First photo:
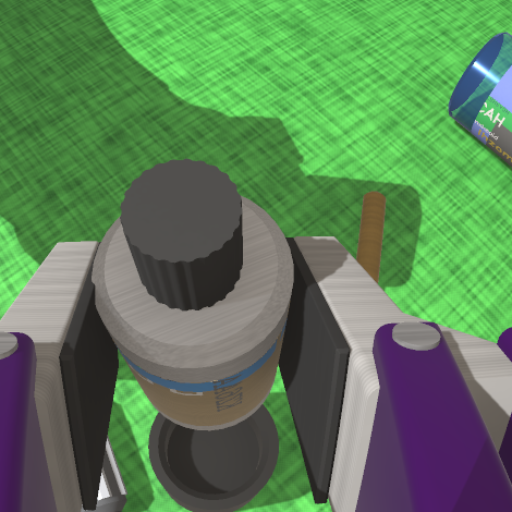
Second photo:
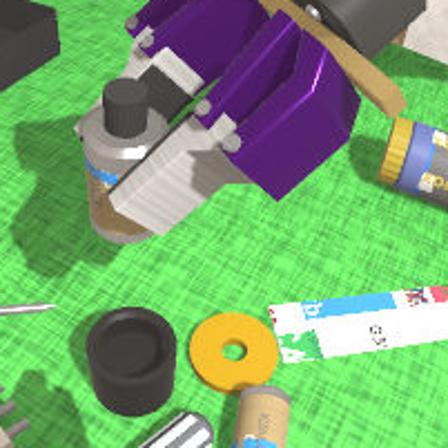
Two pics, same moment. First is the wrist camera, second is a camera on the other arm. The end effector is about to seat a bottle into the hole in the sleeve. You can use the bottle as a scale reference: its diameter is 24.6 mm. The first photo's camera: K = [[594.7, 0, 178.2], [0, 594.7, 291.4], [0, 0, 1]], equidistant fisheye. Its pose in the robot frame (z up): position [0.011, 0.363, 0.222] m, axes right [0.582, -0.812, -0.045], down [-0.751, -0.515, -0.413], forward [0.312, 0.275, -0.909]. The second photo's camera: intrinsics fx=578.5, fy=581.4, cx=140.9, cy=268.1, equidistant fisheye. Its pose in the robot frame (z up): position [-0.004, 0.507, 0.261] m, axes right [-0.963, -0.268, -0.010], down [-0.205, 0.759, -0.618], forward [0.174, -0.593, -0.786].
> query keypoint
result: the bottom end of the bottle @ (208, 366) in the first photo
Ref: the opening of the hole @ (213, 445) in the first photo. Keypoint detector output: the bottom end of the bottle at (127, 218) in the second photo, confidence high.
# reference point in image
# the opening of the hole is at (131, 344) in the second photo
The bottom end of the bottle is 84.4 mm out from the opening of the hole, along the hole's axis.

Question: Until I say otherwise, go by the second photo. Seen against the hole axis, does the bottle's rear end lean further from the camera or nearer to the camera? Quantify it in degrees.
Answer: nearer, 3 degrees

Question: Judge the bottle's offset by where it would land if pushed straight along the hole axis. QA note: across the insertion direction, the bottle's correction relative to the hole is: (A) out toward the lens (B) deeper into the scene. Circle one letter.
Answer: B

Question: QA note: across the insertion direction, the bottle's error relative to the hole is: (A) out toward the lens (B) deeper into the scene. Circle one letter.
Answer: A

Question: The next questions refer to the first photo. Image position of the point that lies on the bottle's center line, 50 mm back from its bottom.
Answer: (183, 222)

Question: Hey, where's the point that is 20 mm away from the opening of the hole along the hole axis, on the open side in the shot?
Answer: (214, 433)

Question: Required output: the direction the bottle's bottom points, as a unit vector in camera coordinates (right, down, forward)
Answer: [0.10, 0.41, 0.91]

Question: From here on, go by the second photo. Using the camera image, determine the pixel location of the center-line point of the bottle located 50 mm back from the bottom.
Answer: (125, 98)

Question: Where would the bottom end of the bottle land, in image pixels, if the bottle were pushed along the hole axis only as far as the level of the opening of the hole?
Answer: (132, 347)

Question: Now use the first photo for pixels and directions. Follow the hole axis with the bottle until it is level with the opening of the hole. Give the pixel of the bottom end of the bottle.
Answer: (207, 444)
